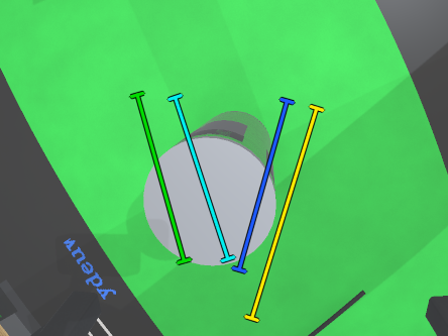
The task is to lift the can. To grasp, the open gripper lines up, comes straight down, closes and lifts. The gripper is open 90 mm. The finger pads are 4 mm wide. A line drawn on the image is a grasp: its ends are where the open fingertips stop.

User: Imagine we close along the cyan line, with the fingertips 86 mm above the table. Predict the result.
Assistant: It's held firmly, and lifts cleanly.
